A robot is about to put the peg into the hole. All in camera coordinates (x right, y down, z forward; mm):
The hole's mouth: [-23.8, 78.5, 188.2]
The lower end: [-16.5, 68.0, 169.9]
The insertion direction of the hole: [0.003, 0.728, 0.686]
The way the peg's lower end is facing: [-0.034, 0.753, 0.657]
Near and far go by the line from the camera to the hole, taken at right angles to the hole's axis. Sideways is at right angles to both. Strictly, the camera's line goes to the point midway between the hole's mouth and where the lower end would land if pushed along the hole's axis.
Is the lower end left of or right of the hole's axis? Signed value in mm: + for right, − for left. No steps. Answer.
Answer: 6

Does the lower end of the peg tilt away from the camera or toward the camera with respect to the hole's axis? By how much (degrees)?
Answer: Toward, 2 deg

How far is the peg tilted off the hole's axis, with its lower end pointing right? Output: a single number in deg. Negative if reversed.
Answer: -3

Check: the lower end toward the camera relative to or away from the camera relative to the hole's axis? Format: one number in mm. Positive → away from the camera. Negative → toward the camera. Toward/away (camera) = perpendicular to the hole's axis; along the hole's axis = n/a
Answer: -8
